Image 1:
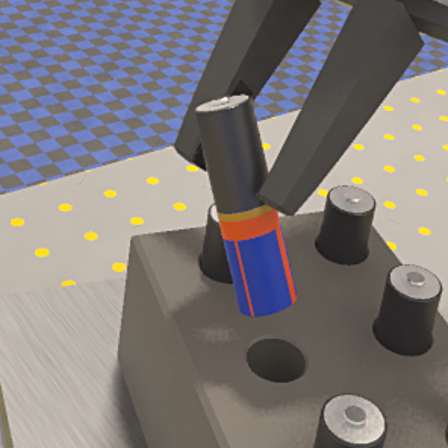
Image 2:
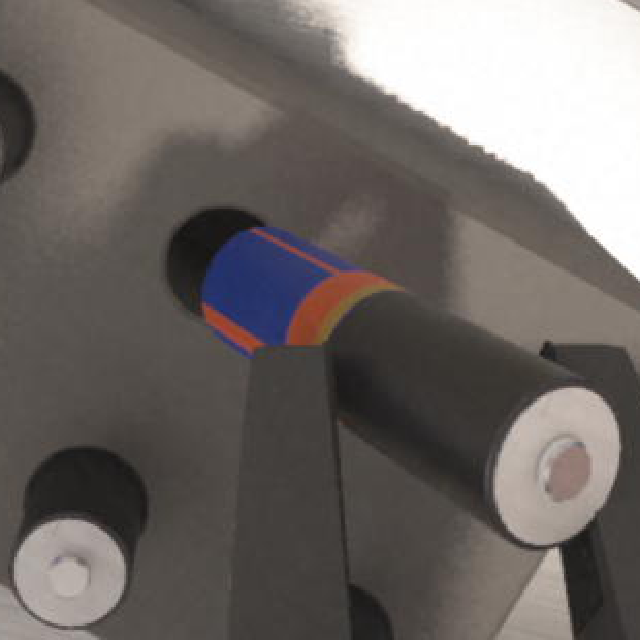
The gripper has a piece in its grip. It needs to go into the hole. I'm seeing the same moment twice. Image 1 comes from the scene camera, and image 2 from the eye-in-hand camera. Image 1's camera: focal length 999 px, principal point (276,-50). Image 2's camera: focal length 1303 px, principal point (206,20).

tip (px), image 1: (268,304)
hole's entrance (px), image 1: (276,357)
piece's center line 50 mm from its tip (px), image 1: (222,102)
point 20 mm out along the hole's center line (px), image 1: (288,291)
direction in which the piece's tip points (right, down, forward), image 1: [0.22, 0.97, 0.04]
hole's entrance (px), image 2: (224,266)
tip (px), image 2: (256,287)
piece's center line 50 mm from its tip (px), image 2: (559,466)
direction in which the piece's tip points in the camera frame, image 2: [-0.45, -0.10, 0.89]
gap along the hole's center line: 0.0150 m
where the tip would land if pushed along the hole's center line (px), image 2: (254,251)
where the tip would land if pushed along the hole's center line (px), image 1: (259,353)
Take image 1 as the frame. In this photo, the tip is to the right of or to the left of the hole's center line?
left
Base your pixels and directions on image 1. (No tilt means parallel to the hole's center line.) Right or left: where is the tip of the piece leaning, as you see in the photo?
right
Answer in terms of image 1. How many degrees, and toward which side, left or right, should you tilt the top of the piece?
23.0 degrees, right
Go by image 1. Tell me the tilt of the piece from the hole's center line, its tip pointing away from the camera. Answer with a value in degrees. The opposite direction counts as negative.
-16.1
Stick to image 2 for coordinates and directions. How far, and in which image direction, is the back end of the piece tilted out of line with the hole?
27.7° to the right
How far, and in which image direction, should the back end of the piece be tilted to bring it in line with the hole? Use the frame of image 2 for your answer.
27.7° to the left
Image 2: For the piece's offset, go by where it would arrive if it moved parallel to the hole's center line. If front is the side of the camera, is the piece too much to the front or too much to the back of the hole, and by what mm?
Too much to the front, 1.9 mm.
